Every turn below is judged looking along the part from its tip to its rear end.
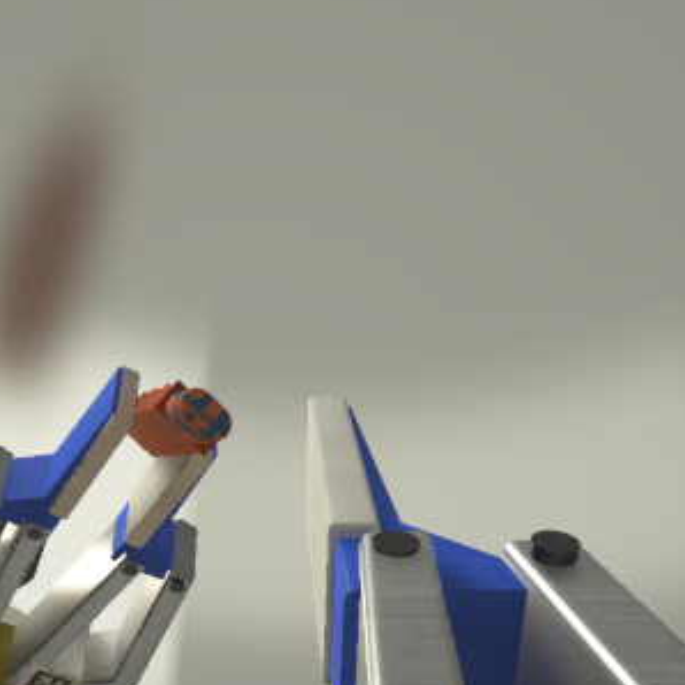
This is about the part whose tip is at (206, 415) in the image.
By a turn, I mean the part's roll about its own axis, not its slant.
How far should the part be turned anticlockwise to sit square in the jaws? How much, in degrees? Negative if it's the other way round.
20
